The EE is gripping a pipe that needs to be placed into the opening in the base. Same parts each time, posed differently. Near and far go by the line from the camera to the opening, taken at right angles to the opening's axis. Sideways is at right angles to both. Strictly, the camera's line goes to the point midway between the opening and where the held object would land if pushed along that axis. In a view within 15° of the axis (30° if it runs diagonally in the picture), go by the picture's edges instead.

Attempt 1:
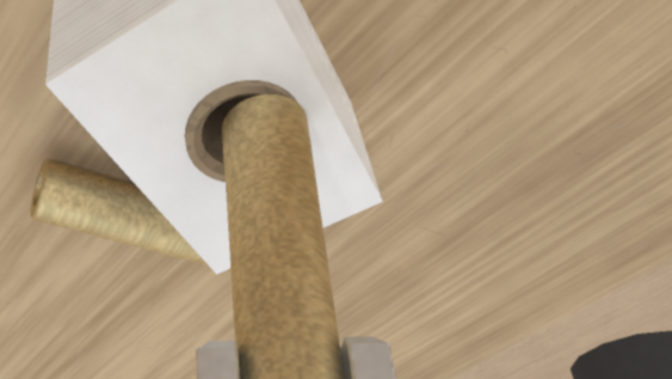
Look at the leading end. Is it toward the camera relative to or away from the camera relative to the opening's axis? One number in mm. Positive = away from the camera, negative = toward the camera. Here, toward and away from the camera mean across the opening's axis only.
-2.4
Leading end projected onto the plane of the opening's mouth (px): (263, 123)

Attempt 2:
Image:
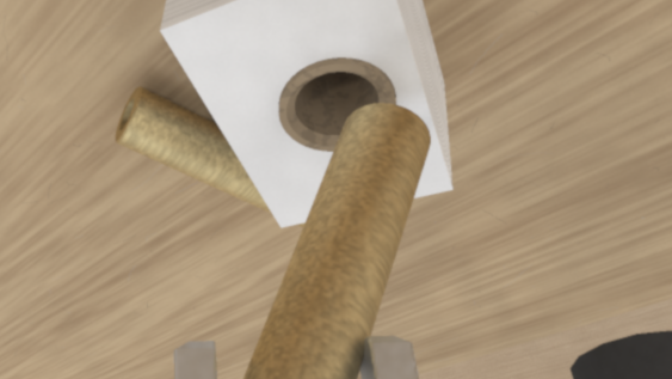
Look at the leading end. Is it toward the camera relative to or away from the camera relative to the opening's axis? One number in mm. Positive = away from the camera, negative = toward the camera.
-5.0
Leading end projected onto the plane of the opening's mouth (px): (384, 88)

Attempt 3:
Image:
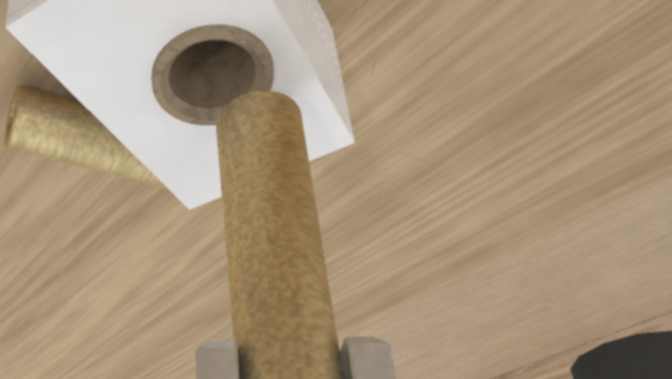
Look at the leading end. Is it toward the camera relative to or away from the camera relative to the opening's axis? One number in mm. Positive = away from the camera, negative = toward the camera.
+4.1
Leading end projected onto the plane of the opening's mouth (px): (254, 91)

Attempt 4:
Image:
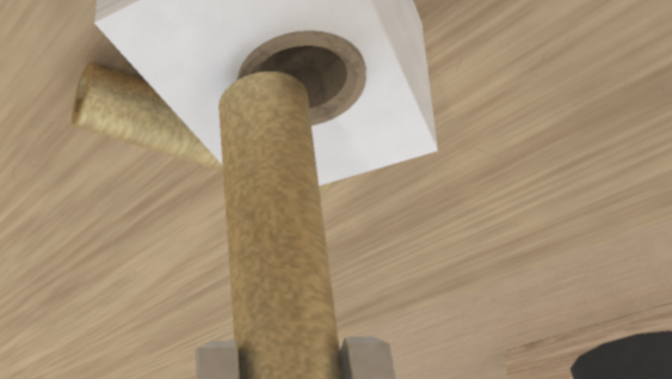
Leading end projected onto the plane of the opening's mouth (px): (262, 85)

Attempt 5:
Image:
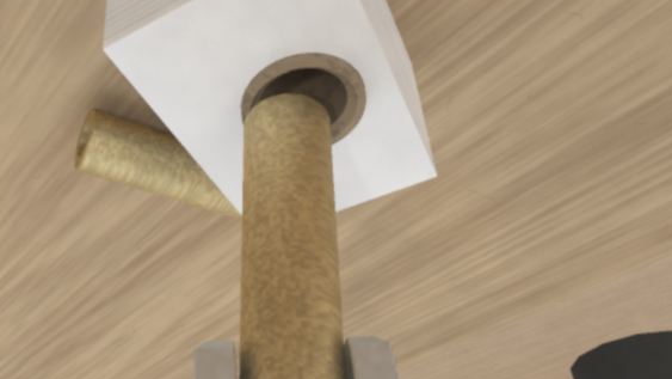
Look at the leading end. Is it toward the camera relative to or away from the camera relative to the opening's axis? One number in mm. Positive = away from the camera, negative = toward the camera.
+1.0
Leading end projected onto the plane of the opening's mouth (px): (285, 116)

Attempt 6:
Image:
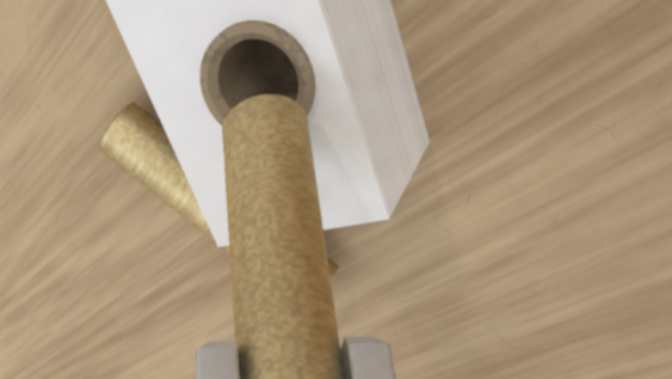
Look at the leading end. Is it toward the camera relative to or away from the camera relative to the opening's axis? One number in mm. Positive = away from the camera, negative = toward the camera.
+1.2
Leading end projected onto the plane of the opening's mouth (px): (275, 115)

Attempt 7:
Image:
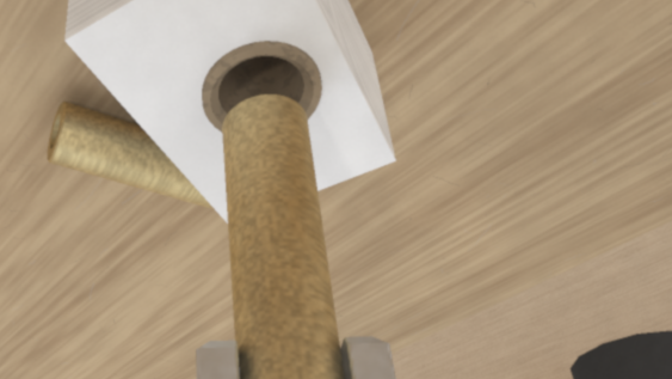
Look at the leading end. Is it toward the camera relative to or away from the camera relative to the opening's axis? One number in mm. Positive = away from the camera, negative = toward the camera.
0.0
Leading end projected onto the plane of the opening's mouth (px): (261, 97)

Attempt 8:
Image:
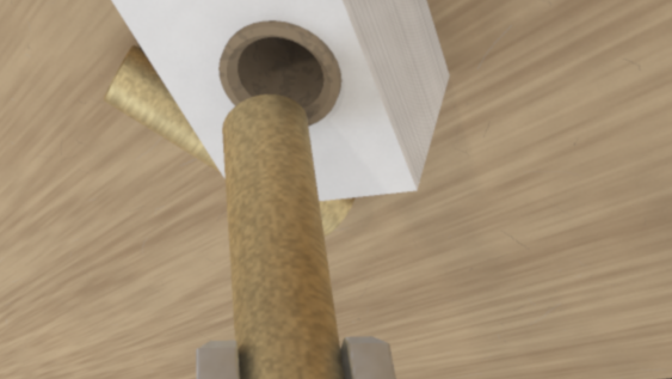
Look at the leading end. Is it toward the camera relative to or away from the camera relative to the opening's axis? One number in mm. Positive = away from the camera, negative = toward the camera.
+5.4
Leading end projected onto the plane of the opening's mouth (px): (275, 102)
